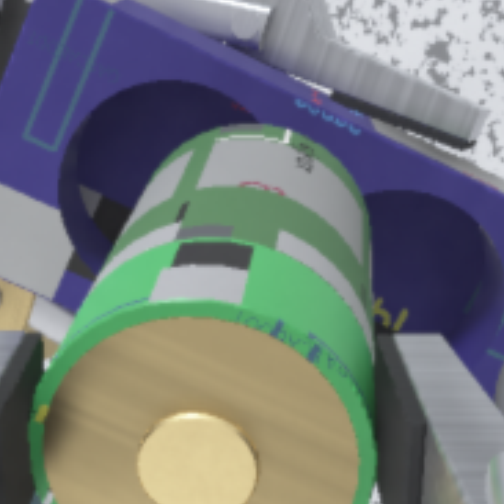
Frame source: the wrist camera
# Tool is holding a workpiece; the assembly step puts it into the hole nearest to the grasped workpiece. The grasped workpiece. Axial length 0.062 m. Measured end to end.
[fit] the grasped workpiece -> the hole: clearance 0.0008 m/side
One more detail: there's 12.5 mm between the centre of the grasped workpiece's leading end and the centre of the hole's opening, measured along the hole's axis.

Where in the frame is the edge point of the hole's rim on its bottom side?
[173, 305]
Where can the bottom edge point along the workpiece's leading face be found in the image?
[252, 344]
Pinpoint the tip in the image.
[252, 238]
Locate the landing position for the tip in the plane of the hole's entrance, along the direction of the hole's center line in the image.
[253, 217]
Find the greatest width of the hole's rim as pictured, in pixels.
230 px
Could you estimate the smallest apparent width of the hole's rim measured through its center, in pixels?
222 px
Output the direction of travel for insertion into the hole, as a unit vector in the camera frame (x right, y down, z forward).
[0.04, -0.36, 0.93]
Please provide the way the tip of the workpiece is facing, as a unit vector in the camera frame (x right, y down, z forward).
[0.11, -0.44, 0.89]
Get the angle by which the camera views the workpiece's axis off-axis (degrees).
20.5°
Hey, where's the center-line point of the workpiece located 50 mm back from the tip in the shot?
[212, 406]
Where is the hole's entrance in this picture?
[171, 196]
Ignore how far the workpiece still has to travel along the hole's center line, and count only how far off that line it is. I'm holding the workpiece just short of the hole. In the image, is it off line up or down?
down
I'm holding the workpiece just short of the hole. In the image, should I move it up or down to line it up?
up
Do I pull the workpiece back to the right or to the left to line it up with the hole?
left
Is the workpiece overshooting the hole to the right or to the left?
right
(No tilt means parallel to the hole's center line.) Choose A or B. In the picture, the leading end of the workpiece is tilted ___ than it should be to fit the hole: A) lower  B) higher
B
